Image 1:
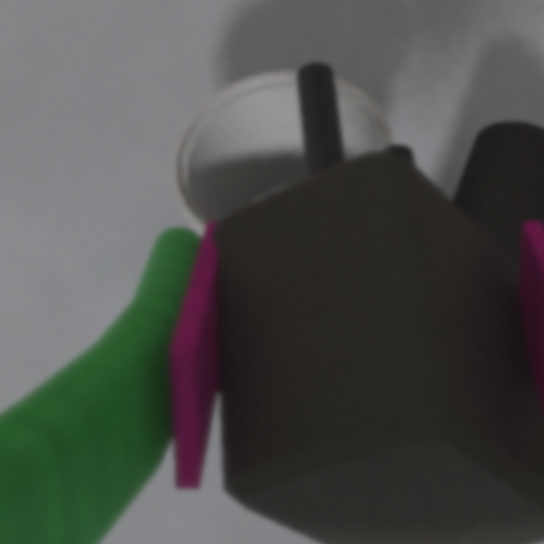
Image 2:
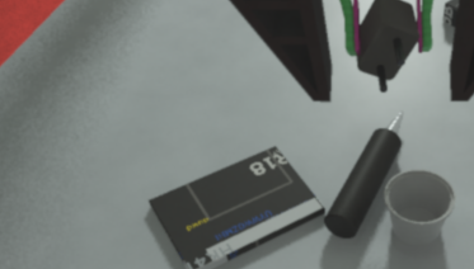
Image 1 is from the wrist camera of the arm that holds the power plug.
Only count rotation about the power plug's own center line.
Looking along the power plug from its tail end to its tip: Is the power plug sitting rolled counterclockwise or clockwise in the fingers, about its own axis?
counterclockwise
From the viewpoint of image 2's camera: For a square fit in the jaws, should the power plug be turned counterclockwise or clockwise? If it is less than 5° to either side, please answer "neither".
counterclockwise
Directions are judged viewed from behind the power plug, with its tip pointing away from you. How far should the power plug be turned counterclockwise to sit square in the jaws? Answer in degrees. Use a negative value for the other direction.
-31
